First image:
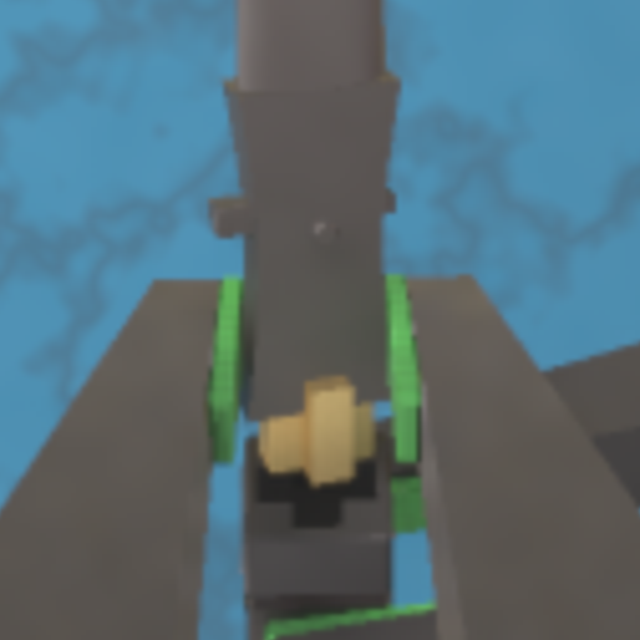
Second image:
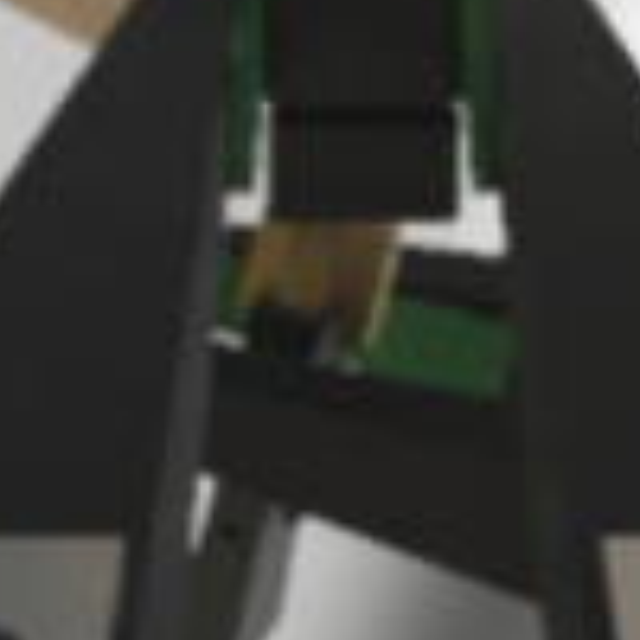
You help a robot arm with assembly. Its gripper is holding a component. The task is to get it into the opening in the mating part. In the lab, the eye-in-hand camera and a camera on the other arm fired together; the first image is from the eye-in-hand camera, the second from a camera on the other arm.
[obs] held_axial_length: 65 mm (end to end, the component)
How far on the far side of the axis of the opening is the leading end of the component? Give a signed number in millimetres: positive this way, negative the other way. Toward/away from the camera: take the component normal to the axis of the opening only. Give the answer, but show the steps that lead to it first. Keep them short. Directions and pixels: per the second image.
The second image: tip at (336, 208), opening at (363, 190)
The first image: tip at (316, 456), opening at (316, 482)
Let g be the gap along the axis, d the offset away from the second image's camera, and s the offset to the right in the second image
s ≈ -1.9 mm
In the second image it looks 1.3 mm out along the axis: 0.93 g - 0.36 d = 1.3
In the first image it looks 0.1 mm across the axis (right is positive): -1.0 d - 0.02 s = 0.1
Solving: g = 1.4 mm, d = -0.1 mm
So: -0.1
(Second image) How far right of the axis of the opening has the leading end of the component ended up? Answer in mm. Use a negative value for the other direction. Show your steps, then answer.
Tip at (336, 208), opening at (363, 190)
Gap along the axis ≈ 1.4 mm
Pushed straight in, it lands at (336, 190)
Its miss has a component of 26.3 px left
Scale that way ≈ 14.1 px/mm
Offset = 26.3 / 14.1 = 1.9 mm
So: -1.9
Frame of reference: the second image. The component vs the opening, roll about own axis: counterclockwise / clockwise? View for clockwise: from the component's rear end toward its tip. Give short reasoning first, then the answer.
Across its tip, its midline runs from (277, 187) to (396, 230)
Matched to the opening, that would run from (274, 193) to (399, 224)
So it's rolled about 17° counterclockwise
So: Counterclockwise
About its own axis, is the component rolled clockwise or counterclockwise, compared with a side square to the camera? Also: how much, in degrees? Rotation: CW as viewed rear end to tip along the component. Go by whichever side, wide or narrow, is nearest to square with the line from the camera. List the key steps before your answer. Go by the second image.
Across its tip, its midline runs from (277, 187) to (396, 230)
Square to the camera, that would run from (274, 191) to (398, 226)
So it's rolled about 12° counterclockwise
So: 12 deg counterclockwise
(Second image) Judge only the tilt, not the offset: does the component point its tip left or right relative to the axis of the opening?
Right
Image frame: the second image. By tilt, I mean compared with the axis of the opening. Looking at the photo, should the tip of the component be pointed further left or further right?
It should be pointed further left.
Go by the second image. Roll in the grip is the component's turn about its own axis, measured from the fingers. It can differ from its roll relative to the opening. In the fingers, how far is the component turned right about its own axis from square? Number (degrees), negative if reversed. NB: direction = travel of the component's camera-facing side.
-17
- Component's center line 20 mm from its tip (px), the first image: (313, 248)
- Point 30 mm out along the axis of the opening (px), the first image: (308, 208)
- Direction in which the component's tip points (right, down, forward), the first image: [0.01, 0.94, 0.33]
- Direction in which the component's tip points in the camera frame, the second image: [0.25, -0.95, -0.16]
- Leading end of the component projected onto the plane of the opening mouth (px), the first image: (316, 467)
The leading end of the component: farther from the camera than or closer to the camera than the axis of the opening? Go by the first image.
Farther
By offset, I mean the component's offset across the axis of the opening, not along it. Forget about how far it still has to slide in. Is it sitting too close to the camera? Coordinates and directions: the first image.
No
